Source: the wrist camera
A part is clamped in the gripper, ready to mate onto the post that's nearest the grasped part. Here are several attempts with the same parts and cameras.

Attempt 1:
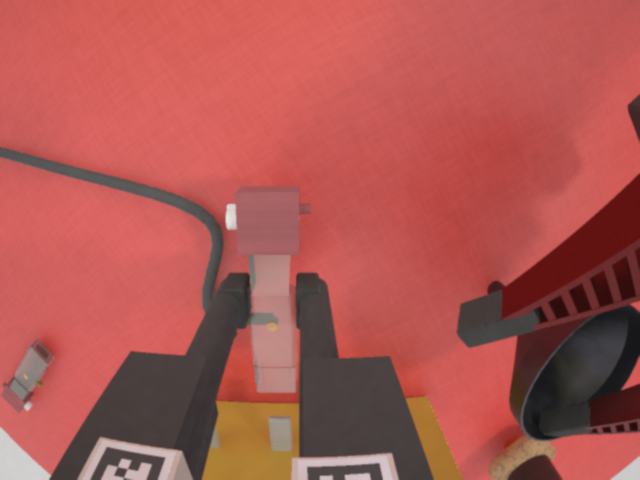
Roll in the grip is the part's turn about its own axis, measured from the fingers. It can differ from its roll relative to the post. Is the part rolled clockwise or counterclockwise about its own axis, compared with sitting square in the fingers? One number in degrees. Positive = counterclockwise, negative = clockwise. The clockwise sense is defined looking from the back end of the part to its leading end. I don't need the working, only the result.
0
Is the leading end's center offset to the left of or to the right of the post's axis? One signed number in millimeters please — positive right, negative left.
0.0
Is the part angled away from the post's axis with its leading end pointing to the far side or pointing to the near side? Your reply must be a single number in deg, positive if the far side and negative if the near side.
0
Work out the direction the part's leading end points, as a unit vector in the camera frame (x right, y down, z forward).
[-0.01, 0.95, 0.31]
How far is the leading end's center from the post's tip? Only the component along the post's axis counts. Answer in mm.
20.4 mm

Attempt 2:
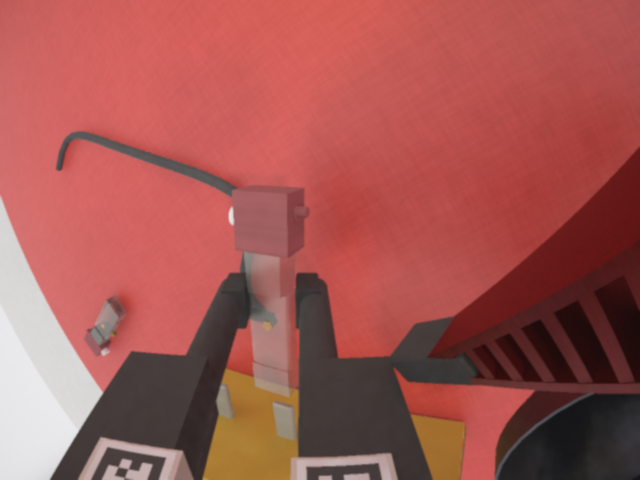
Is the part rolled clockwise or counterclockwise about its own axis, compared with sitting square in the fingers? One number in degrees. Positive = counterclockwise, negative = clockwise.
-24
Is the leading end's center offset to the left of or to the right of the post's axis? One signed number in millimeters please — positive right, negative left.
-1.7
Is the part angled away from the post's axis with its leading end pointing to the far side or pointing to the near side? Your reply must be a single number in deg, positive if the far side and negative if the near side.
-1
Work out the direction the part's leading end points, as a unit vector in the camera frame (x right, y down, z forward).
[-0.01, 0.95, 0.31]
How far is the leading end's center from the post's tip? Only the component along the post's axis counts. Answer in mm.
15.2 mm

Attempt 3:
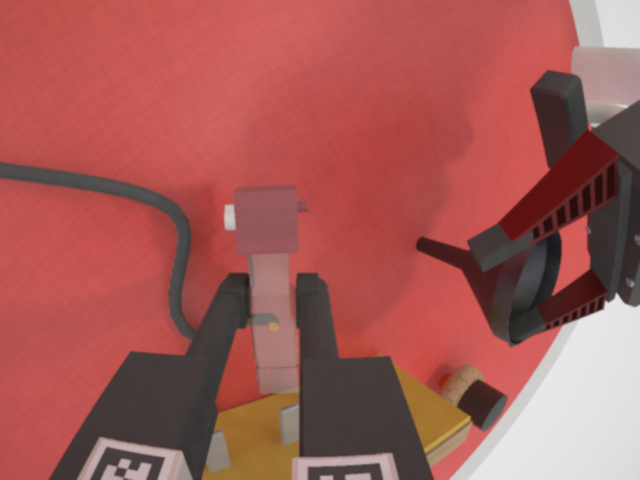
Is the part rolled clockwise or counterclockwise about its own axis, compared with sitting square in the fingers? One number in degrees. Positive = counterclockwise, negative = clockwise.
3
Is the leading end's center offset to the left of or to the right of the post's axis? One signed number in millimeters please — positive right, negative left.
-4.1
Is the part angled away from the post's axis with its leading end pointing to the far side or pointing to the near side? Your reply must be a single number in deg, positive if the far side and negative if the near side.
-1
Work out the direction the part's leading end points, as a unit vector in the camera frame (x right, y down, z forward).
[0.02, 0.95, 0.30]
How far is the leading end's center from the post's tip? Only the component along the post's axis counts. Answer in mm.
10.8 mm

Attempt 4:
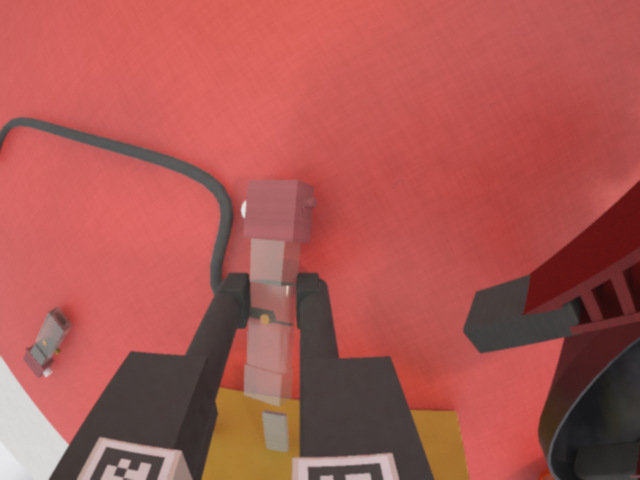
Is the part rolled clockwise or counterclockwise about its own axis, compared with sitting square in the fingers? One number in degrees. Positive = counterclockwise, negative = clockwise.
-26
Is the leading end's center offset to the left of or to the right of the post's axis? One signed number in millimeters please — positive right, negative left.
-2.2
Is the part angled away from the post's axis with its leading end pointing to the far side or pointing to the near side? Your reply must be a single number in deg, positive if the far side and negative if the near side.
-16
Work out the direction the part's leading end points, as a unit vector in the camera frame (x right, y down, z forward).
[-0.08, 1.00, 0.02]
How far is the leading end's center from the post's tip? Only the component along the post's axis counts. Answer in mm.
9.6 mm

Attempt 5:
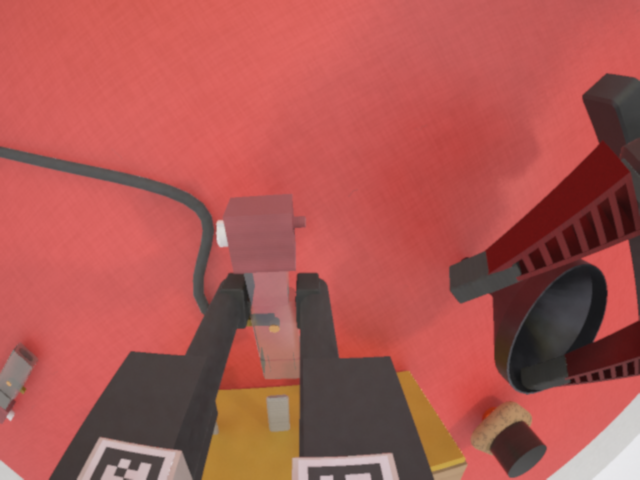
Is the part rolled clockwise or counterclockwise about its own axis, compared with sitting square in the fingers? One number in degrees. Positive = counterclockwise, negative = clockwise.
0
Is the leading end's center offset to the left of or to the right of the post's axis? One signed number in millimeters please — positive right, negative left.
3.5
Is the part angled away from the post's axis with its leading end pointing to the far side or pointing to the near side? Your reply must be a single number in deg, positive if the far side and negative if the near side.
15
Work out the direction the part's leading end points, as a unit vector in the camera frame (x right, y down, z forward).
[0.03, 0.83, 0.55]
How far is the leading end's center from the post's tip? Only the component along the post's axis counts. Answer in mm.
15.4 mm

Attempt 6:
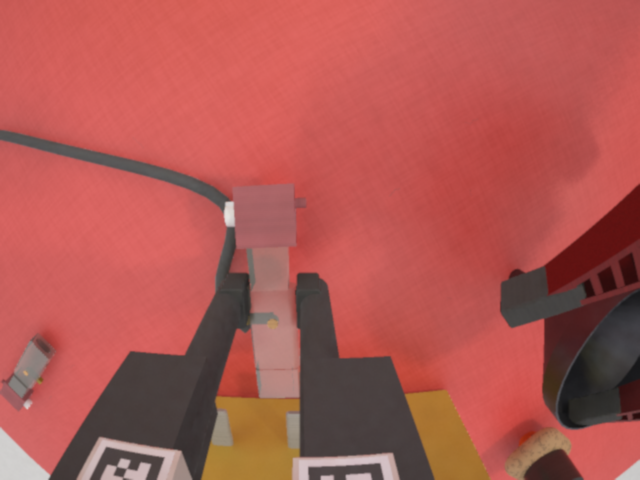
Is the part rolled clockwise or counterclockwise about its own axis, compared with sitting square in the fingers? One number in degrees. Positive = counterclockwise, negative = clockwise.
0
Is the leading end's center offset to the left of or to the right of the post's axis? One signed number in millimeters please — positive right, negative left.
-7.2
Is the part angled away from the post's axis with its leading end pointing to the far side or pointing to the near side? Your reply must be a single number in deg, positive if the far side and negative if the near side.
-8
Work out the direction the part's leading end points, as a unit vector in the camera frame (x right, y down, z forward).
[0.04, 0.98, 0.19]
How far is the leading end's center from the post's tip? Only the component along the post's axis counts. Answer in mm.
12.8 mm

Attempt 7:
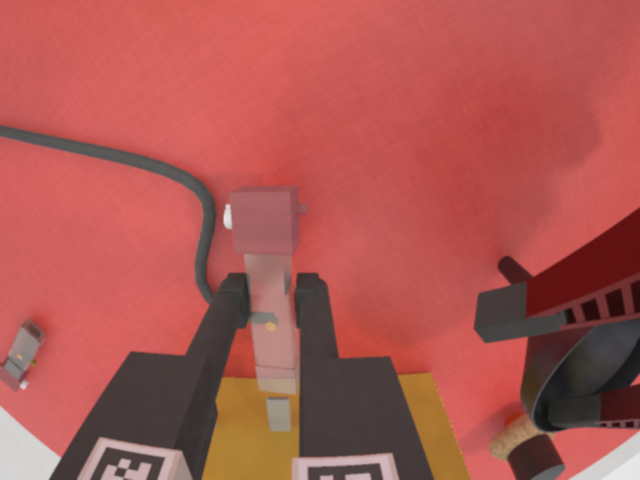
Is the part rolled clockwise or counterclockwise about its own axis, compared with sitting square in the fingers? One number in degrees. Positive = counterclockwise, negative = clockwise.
-11
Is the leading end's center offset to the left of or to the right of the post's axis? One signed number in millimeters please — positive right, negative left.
1.5
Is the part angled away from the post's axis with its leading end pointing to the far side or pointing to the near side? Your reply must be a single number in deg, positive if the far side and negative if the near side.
-7
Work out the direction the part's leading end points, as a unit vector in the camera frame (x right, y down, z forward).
[0.02, 0.95, 0.31]
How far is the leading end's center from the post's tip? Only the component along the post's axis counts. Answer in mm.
7.8 mm

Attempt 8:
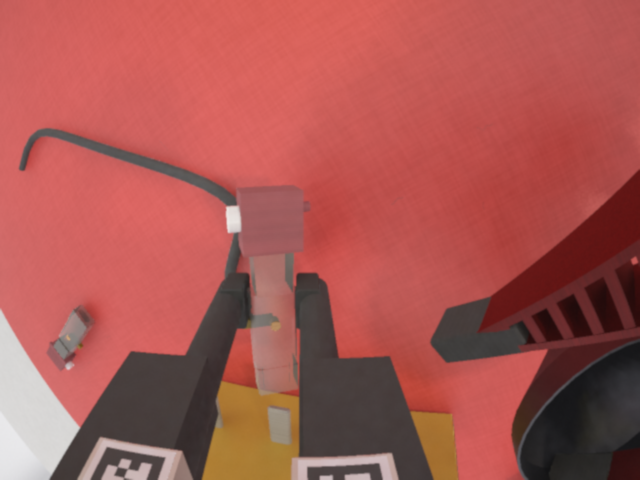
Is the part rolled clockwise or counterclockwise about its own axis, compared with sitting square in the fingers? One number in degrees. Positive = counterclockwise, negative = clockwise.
16
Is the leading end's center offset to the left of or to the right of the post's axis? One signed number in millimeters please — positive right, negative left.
0.0
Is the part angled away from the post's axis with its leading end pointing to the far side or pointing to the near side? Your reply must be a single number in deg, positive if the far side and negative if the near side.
0
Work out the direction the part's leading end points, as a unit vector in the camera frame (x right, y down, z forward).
[-0.01, 0.95, 0.31]
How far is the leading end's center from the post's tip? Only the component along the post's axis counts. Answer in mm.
14.1 mm
